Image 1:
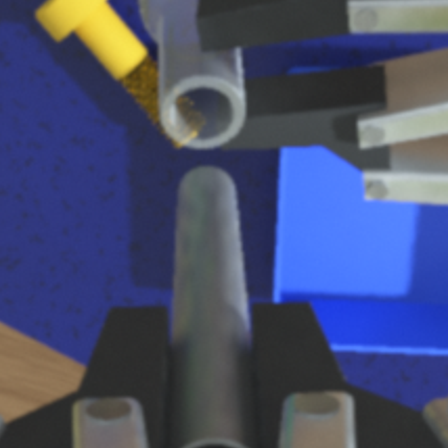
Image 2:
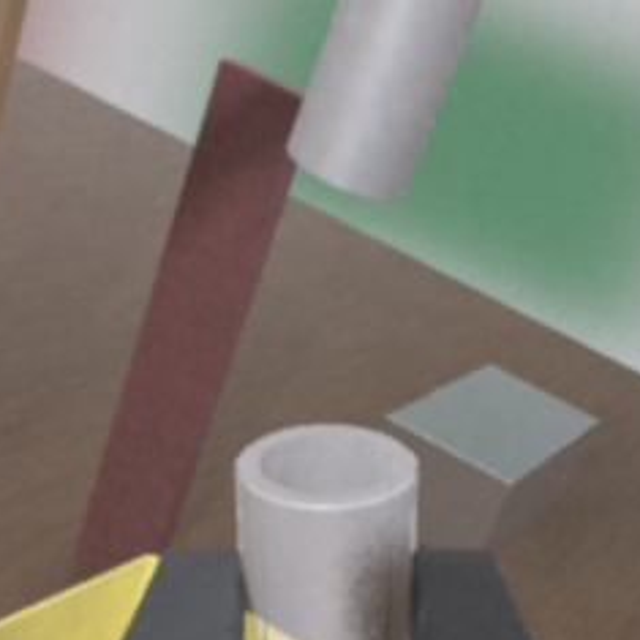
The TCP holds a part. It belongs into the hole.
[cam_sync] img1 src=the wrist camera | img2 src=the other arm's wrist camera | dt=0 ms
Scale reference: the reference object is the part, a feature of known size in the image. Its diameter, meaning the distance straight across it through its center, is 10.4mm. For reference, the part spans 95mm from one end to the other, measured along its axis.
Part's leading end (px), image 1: (206, 194)
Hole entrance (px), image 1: (202, 114)
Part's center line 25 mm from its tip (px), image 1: (207, 243)
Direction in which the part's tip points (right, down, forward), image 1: [0.02, -0.46, 0.89]
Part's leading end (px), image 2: (346, 169)
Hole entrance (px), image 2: (326, 462)
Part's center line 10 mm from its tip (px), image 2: (391, 50)
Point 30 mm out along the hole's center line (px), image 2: (326, 133)
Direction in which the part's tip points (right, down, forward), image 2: [-0.35, 0.75, 0.56]
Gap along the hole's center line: 27.2 mm
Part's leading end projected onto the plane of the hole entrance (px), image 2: (343, 464)
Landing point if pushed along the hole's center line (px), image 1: (202, 107)
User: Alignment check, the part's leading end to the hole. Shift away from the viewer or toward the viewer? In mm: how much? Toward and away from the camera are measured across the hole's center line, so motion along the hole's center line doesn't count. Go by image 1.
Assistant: Away, 1.6 mm
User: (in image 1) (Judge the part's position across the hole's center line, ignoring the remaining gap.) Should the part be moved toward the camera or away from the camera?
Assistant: away from the camera
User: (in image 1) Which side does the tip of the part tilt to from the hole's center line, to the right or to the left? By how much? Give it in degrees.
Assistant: 0 degrees
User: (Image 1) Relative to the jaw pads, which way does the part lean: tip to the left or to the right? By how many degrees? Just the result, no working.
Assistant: 0 degrees
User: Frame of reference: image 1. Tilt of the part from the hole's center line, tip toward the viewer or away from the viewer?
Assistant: Away
